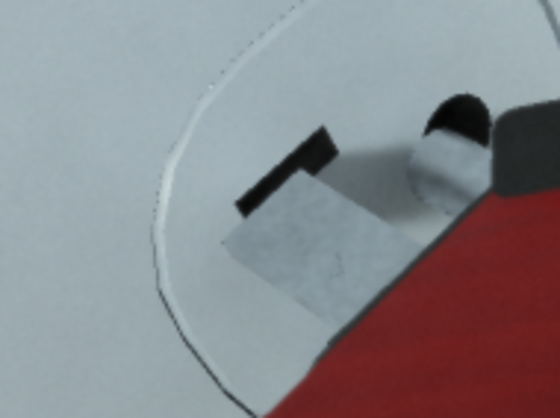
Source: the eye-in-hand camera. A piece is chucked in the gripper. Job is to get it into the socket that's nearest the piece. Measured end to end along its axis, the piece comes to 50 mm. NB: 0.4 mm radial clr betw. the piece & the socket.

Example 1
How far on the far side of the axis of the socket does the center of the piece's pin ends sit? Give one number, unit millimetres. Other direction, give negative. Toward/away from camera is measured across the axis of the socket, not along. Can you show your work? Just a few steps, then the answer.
Tip at (365, 223), socket at (391, 196)
Gap along the axis ≈ 0.6 mm
Pushed straight in, it lands at (360, 220)
Its miss has a component of 15.9 px closer to the camera
Scale that way ≈ 12.04 px/mm
Offset = 15.9 / 12.04 = 1.3 mm
=> -1.3
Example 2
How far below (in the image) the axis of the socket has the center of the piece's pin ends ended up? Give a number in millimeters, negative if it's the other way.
2.3
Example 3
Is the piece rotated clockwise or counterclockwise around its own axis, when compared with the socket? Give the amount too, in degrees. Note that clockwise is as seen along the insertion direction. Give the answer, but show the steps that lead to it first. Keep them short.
Across its tip, its midline runs from (270, 313) to (456, 137)
Matched to the socket, that would run from (270, 312) to (457, 138)
So it's rolled about 1° counterclockwise
=> 1 degree counterclockwise
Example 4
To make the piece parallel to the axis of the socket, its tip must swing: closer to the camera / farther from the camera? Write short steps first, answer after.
If it were straight, the piece would be seen about 43° from end-on
It's seen about 47° from end-on
Its back end leans 47 - 43 = 4° farther from the camera, so its tip points closer to the camera
=> Farther
